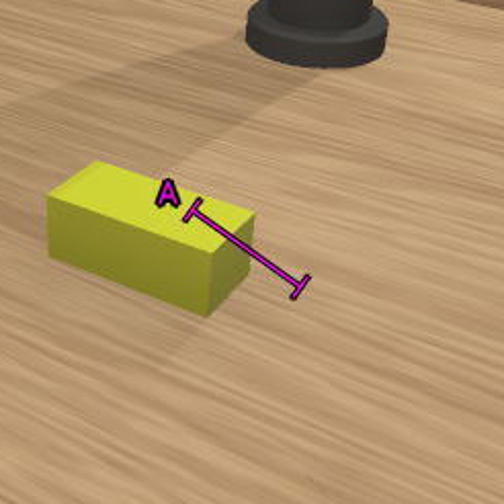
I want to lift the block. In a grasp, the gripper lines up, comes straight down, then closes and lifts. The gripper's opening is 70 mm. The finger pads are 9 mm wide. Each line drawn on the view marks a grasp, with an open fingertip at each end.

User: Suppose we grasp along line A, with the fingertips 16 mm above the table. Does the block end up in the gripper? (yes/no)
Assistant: no
